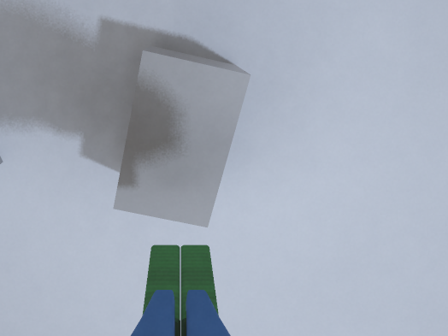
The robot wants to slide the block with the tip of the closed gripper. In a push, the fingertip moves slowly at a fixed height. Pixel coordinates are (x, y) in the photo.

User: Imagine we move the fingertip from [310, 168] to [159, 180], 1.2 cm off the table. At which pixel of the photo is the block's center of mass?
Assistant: [177, 133]

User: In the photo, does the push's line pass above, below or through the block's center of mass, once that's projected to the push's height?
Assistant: Below it

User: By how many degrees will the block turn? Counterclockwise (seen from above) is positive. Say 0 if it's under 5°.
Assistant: -41
